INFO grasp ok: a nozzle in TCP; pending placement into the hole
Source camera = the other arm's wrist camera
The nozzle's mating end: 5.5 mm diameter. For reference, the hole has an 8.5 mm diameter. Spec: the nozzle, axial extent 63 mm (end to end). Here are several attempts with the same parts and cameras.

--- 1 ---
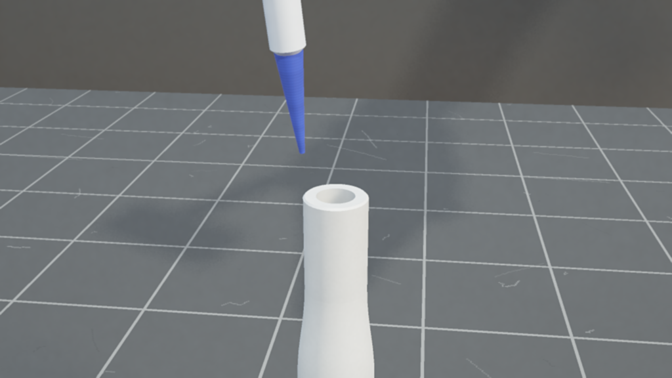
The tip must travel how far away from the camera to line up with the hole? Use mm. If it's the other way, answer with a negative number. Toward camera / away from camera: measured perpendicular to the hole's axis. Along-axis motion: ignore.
4
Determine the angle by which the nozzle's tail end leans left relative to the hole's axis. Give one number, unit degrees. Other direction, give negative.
5.7
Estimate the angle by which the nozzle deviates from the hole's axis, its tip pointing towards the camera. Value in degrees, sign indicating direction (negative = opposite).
-7.3
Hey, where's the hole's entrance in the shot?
(335, 195)

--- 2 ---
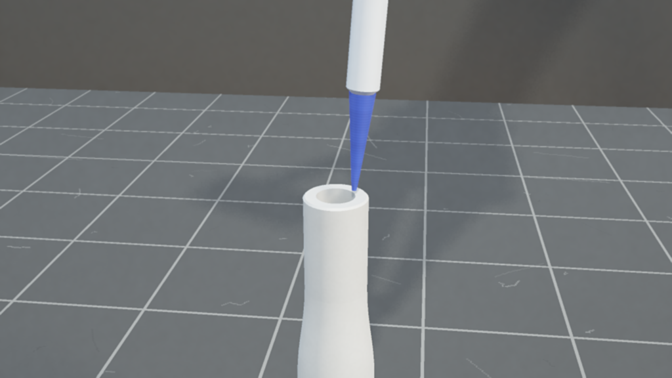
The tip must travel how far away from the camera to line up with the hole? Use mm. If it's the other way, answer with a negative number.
-1
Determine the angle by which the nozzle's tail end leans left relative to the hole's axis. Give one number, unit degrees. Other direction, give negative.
-4.1
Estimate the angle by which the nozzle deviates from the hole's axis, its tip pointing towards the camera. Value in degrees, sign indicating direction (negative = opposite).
1.6
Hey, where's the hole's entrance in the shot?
(335, 195)

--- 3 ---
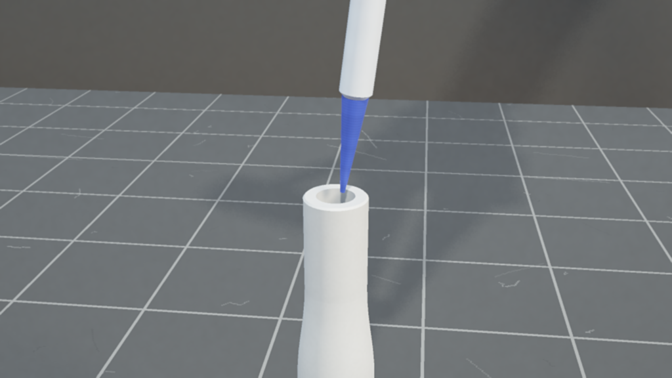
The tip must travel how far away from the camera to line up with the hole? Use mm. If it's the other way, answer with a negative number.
-2
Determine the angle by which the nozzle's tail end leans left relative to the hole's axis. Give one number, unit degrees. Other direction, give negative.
-6.8
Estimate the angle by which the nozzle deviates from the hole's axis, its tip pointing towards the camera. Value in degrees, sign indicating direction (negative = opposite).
-1.6
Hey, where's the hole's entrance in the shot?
(335, 195)

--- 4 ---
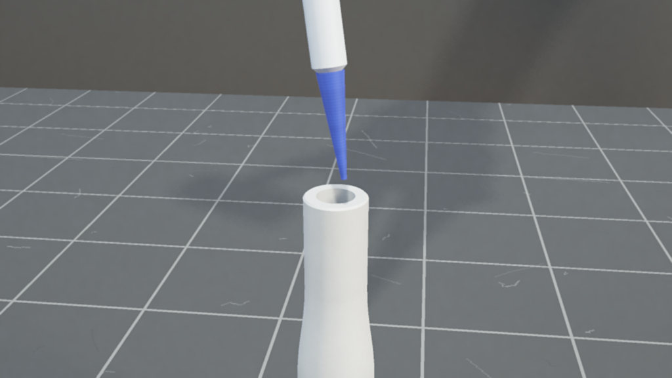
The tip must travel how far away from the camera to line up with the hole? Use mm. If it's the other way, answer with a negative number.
9
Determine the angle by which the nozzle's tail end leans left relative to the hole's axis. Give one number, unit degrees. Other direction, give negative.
7.3
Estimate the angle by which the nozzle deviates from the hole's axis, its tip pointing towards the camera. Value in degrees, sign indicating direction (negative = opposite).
7.4
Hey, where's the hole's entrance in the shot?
(335, 195)

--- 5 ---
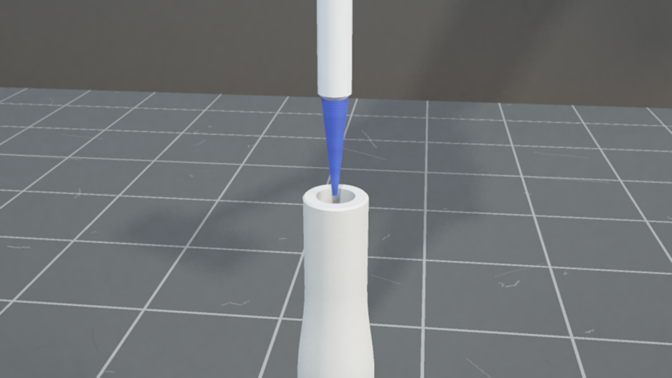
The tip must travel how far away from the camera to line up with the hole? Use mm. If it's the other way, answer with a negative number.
0
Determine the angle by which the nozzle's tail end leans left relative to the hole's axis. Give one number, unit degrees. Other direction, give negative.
0.0
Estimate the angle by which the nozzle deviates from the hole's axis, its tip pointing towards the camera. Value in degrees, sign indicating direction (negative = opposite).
0.1
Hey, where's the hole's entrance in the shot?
(335, 195)
